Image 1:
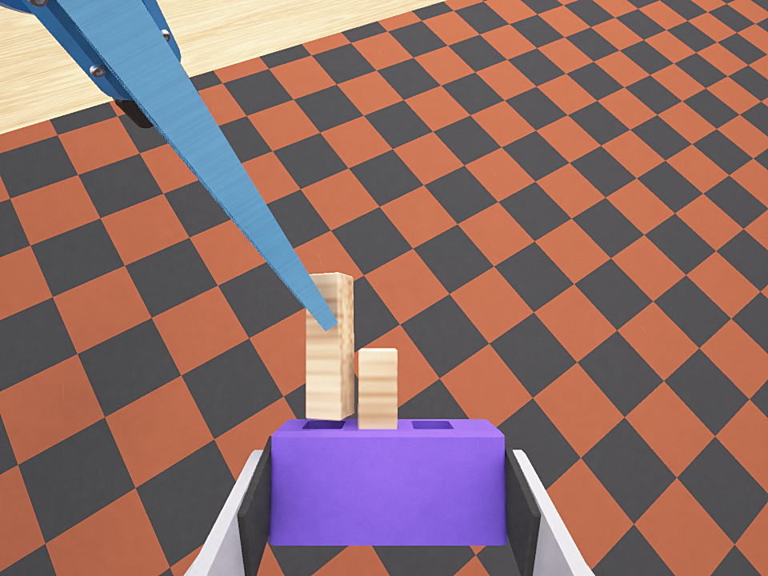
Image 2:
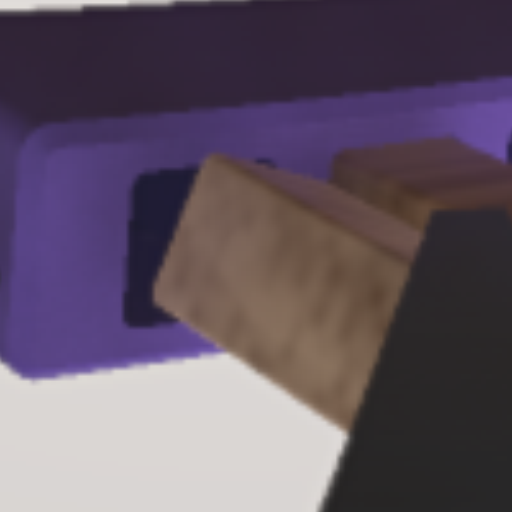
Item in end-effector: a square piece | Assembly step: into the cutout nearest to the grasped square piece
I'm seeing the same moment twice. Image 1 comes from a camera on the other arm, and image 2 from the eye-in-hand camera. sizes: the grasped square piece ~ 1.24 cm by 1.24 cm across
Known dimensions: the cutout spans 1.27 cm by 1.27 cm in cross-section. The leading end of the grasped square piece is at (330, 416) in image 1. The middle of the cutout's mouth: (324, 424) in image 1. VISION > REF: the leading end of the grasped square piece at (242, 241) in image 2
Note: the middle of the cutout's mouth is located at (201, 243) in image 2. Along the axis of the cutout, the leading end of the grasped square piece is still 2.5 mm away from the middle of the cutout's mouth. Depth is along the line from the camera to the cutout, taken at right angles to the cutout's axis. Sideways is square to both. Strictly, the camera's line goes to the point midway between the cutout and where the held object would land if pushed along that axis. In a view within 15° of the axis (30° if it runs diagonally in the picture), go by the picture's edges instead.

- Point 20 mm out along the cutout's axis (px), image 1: (325, 362)
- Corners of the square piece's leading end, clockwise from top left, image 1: (306, 418), (323, 412), (354, 413), (339, 420)
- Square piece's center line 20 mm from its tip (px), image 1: (330, 354)
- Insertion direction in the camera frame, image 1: [0.00, 1.00, -0.10]
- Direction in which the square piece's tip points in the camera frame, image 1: [0.02, 1.00, -0.10]
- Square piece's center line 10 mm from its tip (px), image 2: (314, 286)
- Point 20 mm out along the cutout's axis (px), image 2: (352, 335)
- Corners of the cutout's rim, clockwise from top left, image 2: (132, 172), (279, 157), (266, 310), (121, 331)
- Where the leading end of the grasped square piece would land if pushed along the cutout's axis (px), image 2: (224, 231)
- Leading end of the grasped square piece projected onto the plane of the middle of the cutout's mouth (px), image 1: (330, 424)
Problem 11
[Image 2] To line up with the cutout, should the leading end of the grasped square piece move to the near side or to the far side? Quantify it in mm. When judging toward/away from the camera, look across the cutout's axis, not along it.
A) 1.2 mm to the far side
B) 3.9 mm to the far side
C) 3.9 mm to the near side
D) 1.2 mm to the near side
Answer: D
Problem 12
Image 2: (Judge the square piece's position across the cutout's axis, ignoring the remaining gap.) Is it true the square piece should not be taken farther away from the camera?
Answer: Yes
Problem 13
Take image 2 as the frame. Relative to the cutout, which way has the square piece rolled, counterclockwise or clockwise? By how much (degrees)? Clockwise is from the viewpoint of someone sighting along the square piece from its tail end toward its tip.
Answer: 19° clockwise
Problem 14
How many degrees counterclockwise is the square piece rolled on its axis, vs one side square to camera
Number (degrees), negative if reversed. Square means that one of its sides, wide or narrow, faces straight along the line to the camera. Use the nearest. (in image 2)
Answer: 14
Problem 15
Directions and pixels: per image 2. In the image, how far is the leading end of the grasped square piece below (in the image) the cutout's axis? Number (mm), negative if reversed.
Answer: -1.8
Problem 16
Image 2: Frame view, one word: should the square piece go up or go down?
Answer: down
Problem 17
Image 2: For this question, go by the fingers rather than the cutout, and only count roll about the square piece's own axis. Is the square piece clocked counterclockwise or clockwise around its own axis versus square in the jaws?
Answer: Clockwise
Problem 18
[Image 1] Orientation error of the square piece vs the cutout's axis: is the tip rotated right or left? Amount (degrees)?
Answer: 1° right
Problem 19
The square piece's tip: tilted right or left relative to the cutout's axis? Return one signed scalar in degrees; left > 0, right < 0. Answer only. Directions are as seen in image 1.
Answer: -1
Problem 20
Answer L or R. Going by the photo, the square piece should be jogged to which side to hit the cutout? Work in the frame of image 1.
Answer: L
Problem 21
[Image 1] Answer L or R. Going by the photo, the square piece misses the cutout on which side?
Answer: R
